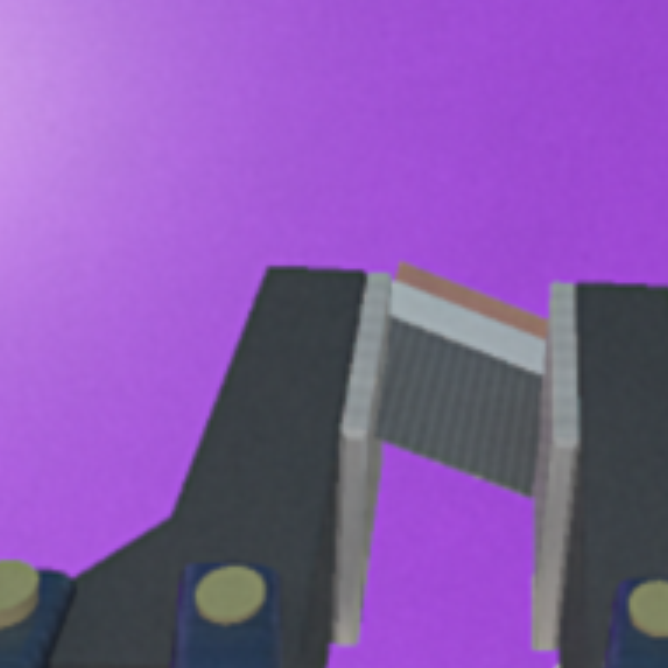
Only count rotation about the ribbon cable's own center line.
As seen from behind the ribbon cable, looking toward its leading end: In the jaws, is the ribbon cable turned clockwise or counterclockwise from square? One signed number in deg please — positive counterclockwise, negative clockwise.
-18.7
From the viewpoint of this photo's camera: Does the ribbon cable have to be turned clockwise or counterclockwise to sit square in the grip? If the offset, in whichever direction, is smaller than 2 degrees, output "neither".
Counterclockwise
